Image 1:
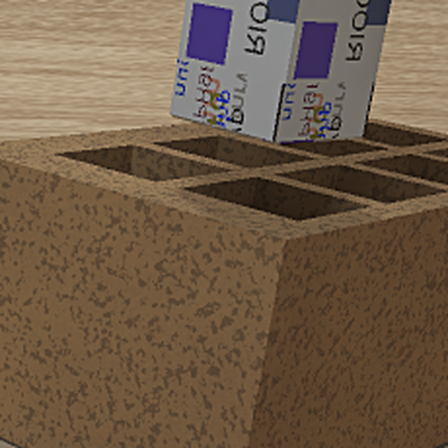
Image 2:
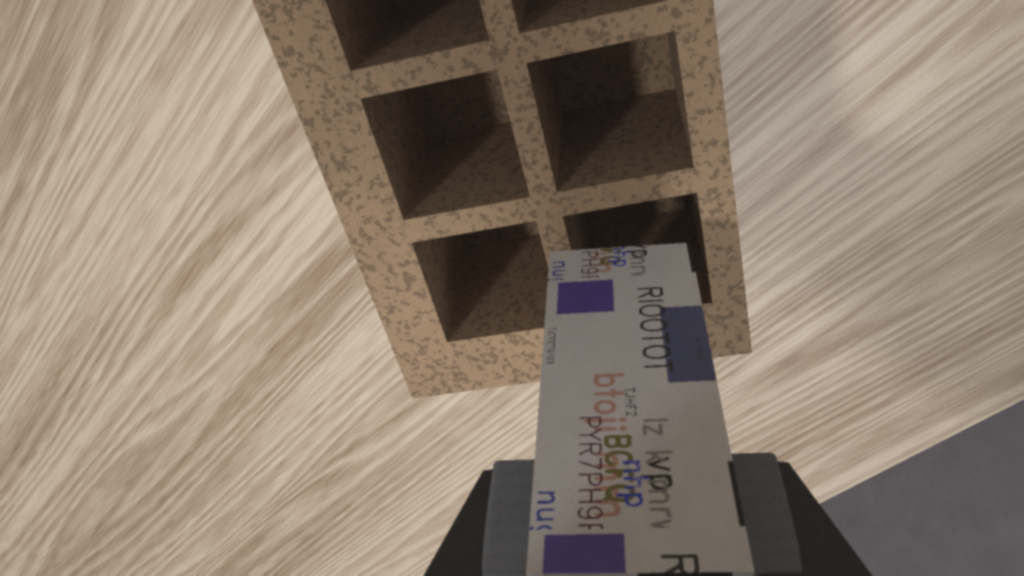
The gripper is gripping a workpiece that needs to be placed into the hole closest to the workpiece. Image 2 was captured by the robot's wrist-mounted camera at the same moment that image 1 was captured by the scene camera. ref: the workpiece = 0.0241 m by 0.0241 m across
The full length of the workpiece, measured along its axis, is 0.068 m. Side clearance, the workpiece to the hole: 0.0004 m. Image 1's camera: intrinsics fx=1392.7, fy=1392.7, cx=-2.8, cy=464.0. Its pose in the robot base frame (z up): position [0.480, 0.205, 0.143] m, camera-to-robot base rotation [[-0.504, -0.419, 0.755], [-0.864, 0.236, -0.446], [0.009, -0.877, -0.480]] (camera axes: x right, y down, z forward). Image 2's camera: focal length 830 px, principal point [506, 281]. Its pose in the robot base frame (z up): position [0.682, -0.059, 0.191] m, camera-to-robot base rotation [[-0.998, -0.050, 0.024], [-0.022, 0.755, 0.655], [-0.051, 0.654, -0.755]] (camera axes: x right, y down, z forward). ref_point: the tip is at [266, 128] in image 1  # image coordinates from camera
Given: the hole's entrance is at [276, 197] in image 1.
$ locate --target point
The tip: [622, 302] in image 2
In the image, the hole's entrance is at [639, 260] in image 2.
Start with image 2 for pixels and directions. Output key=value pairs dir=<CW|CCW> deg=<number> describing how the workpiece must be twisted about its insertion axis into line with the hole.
dir=CCW deg=7

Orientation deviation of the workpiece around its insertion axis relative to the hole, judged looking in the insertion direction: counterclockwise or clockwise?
clockwise

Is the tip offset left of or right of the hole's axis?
left

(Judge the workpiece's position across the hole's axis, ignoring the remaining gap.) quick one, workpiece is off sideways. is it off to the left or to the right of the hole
to the left

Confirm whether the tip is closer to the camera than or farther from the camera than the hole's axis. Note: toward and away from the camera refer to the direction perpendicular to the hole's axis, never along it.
farther

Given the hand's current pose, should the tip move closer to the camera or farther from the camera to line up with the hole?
closer
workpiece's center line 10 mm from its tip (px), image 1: [276, 69]
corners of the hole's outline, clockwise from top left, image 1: [178, 188], [257, 176], [373, 206], [298, 221]
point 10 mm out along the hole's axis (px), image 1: [286, 140]
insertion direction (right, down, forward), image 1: [-0.10, 0.91, 0.40]
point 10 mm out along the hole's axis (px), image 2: [642, 289]
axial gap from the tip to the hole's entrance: 12 mm
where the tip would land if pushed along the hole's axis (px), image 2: [620, 268]
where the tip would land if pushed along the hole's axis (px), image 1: [255, 193]

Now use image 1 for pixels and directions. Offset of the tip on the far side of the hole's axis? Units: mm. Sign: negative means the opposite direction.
1

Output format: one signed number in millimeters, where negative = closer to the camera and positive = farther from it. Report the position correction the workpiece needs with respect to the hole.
-1

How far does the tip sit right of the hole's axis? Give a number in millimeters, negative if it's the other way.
-4
